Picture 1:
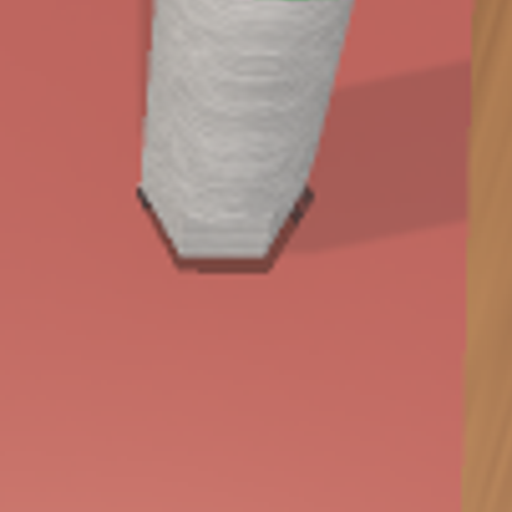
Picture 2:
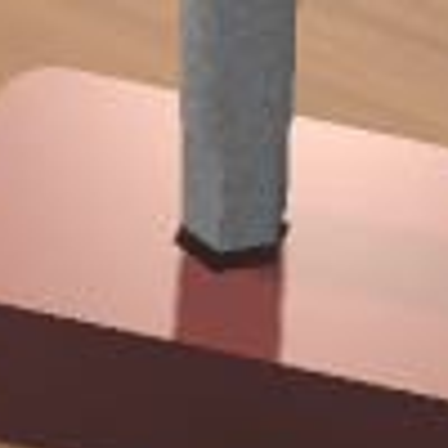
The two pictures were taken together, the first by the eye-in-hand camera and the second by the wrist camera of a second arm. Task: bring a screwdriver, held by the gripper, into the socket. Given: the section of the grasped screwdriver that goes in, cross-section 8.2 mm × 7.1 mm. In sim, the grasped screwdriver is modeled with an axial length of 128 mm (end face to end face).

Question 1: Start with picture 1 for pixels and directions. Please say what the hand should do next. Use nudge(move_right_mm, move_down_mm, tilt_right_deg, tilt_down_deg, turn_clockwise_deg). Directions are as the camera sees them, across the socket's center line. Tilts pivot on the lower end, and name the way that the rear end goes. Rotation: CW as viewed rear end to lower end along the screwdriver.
nudge(0.2, 0.1, 0, 0, 1)
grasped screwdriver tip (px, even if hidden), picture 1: (222, 188)
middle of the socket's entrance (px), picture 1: (225, 195)
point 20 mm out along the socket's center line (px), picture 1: (242, 92)
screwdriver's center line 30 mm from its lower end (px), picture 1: (249, 23)
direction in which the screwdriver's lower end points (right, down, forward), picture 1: [0.00, 0.00, 1.00]
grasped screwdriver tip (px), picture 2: (233, 220)
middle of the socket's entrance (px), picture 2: (231, 233)
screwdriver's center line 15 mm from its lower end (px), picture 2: (237, 59)
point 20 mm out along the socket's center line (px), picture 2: (236, 16)
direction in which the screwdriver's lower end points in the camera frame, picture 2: [-0.04, 0.59, 0.81]
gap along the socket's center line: 1.1 mm
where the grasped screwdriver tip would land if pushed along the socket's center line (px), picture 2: (233, 232)
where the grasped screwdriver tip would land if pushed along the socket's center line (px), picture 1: (221, 193)
